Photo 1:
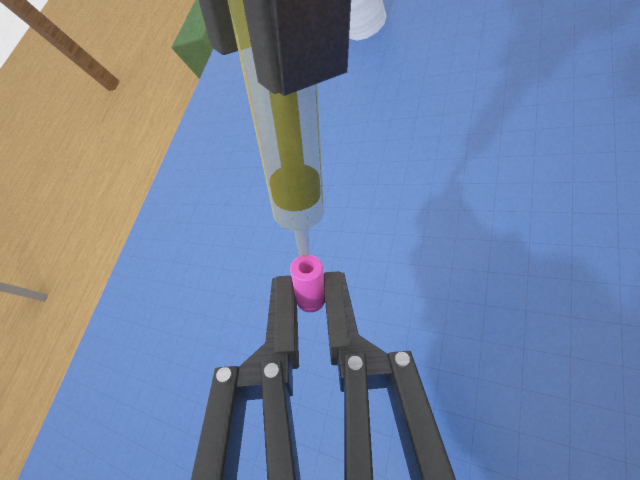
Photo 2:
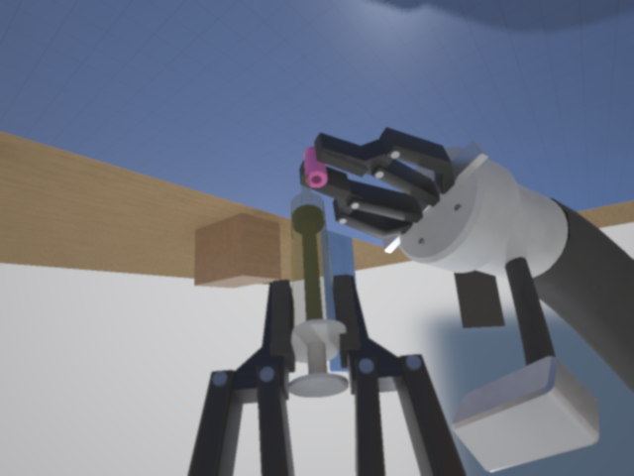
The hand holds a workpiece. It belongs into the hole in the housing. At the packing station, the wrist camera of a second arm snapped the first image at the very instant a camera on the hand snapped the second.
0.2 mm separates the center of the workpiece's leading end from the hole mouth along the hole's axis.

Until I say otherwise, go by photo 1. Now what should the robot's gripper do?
Shift the workpiece 6.5 mm toward the viewer. Then push it straight in.
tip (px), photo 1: [304, 252]
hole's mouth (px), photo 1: [306, 266]
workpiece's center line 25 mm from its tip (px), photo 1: [297, 204]
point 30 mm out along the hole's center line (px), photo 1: [298, 207]
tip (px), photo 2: [305, 176]
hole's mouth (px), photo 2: [316, 179]
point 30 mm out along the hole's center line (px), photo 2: [320, 219]
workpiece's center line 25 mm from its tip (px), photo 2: [307, 209]
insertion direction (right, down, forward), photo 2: [-0.06, -0.76, 0.65]
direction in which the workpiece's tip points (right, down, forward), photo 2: [-0.06, -0.76, 0.65]
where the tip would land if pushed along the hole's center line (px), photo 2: [305, 176]
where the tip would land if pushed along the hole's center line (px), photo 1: [304, 253]
